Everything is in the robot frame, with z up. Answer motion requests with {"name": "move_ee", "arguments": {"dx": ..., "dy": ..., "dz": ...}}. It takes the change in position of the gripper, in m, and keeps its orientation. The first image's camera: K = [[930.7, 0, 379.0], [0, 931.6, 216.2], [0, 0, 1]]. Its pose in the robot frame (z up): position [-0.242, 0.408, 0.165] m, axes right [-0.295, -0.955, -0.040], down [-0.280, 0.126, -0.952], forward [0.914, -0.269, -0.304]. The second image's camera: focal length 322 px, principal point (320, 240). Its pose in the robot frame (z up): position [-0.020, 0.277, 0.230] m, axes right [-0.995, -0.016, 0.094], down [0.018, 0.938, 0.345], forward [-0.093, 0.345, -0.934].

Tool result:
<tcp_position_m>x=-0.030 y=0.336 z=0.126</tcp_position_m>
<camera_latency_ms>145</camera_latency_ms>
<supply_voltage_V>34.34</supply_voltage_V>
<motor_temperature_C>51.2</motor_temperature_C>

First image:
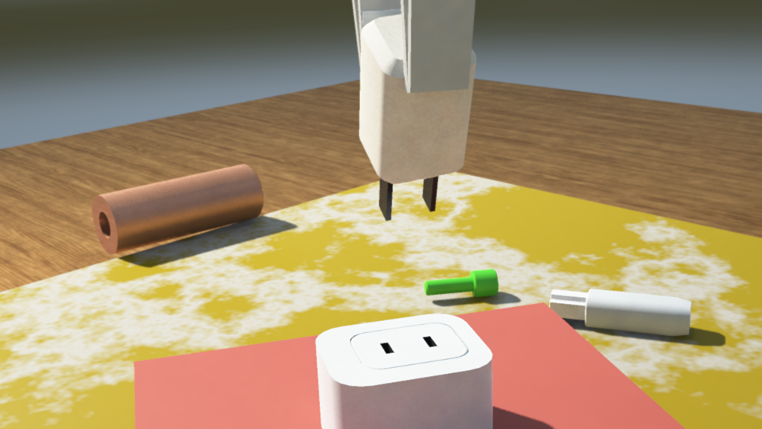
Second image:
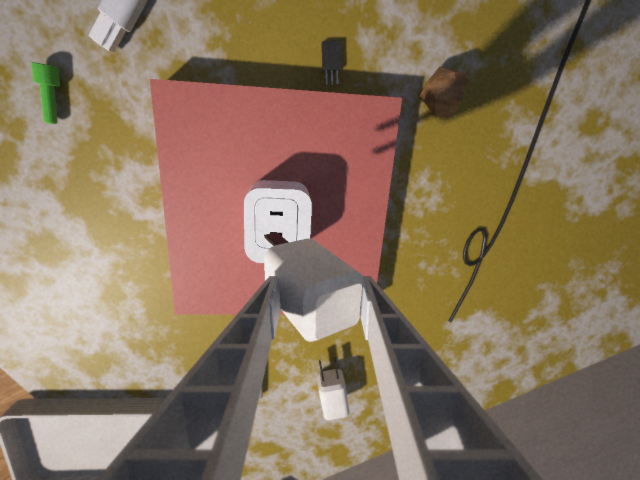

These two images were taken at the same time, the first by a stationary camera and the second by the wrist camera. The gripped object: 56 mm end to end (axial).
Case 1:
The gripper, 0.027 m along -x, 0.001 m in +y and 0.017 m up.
{"name": "move_ee", "arguments": {"dx": -0.027, "dy": 0.001, "dz": 0.017}}
